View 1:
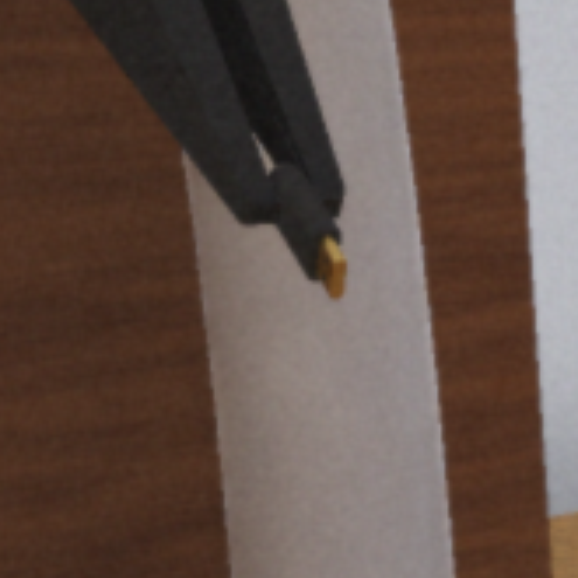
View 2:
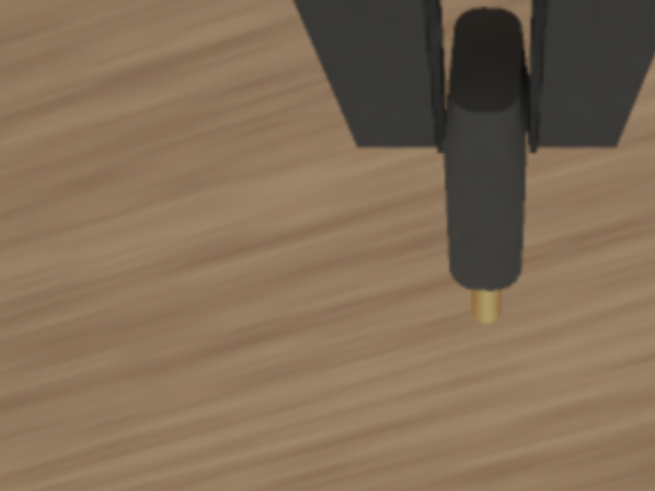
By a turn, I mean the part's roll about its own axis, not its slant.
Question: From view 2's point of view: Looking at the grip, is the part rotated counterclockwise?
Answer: no
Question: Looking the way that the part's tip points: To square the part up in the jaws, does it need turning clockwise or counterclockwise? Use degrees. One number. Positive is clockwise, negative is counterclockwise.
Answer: -3
